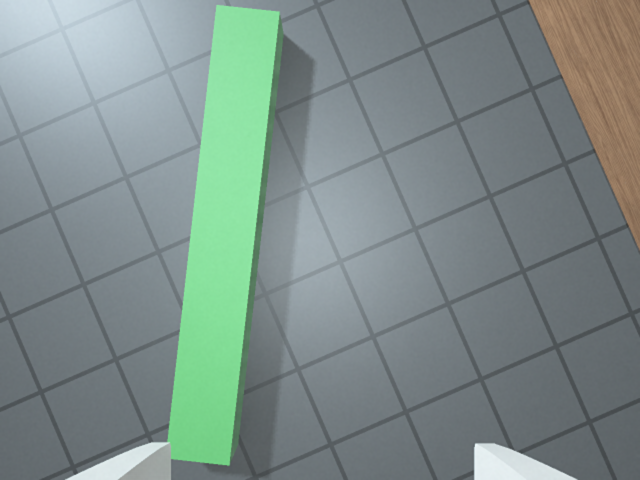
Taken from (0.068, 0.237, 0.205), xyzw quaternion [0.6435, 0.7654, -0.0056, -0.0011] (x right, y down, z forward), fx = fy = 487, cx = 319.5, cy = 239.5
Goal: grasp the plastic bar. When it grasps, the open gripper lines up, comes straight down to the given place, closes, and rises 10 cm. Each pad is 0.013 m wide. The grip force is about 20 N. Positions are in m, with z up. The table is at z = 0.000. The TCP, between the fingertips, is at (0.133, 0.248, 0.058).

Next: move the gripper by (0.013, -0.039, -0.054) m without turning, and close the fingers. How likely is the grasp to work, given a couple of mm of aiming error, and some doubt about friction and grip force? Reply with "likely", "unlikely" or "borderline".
likely

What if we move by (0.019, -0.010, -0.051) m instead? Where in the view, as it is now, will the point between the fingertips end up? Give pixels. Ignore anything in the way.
(288, 449)

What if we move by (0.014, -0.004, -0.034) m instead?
(304, 457)

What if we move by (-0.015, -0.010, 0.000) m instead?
(299, 408)

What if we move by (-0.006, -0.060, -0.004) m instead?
(135, 406)

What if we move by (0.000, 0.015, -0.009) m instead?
(369, 459)
